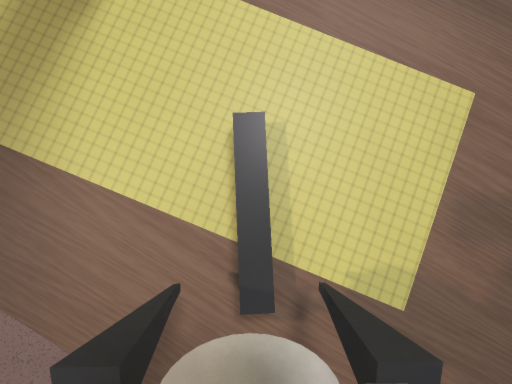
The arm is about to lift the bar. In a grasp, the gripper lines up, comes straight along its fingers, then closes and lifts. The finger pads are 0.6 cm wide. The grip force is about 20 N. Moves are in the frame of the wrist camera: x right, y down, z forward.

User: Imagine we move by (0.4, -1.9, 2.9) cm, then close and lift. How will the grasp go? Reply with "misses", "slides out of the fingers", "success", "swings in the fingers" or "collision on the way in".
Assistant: success

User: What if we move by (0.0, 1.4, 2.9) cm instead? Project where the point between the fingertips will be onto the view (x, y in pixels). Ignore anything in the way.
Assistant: (250, 289)

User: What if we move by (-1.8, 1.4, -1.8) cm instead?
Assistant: (220, 320)
